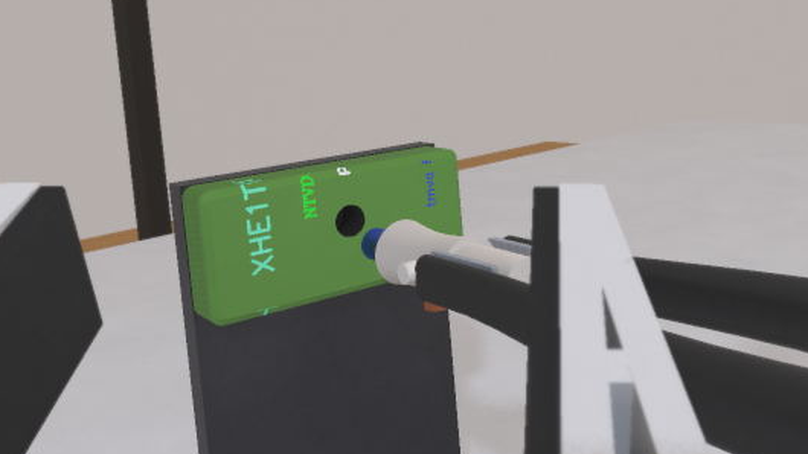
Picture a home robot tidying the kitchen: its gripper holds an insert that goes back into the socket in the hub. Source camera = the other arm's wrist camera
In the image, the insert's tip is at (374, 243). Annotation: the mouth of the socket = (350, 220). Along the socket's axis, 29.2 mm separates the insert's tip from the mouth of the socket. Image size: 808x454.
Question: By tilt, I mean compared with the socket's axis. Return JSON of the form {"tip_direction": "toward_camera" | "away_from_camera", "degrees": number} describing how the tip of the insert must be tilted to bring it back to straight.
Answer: {"tip_direction": "away_from_camera", "degrees": 2}

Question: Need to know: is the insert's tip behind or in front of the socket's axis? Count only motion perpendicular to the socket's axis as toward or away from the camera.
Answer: In front
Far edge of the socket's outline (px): (364, 224)
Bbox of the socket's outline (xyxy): [335, 204, 364, 237]
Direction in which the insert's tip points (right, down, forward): [-0.65, -0.04, 0.76]
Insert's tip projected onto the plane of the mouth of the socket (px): (321, 227)
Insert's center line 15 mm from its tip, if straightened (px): (405, 252)
